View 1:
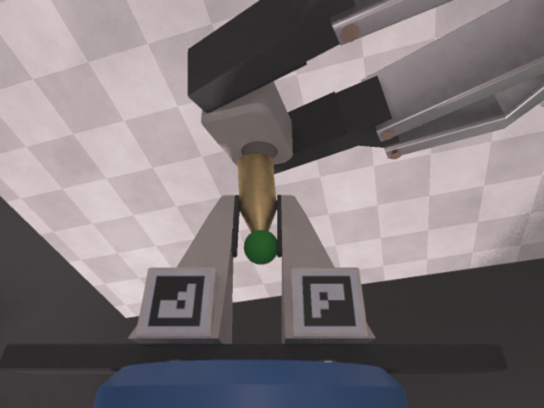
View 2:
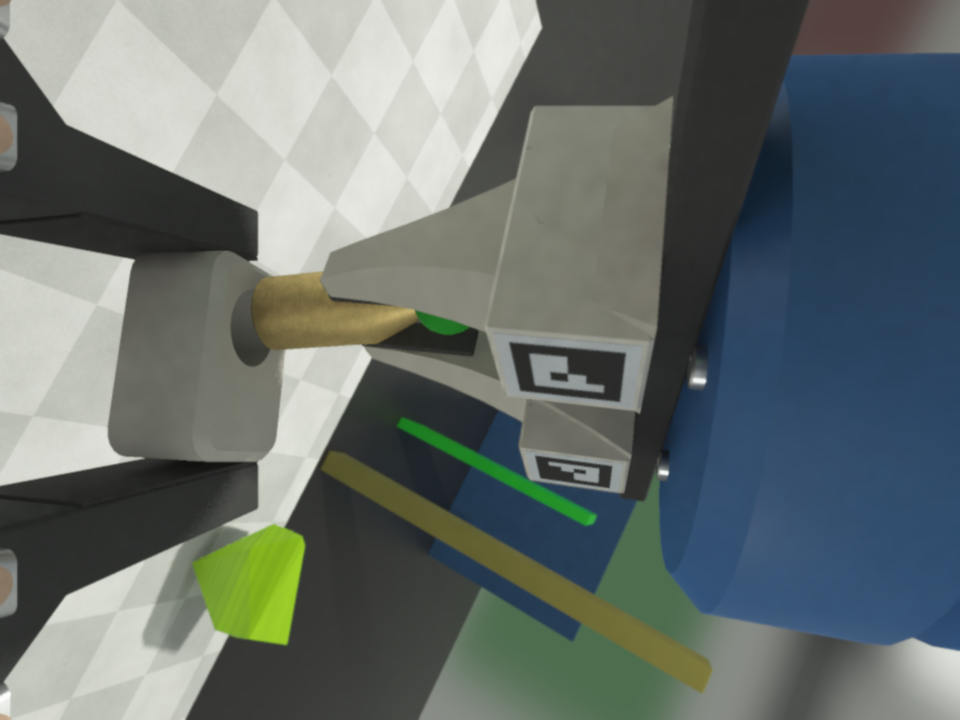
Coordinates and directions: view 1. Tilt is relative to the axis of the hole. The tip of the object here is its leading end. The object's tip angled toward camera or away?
toward
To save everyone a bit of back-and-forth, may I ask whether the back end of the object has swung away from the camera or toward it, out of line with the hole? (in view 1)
Away
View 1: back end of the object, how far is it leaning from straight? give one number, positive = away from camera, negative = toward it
+2°
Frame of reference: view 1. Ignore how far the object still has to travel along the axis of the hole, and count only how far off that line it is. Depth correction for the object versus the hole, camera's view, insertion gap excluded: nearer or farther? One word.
nearer
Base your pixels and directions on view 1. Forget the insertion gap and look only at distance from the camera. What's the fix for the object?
Move it toward the camera.
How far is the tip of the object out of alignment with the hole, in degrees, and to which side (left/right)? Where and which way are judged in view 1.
5 degrees, left
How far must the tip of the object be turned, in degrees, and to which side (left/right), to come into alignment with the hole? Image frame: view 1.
5 degrees, right
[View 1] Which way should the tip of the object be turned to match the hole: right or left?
Right
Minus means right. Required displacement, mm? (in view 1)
-1.5 mm
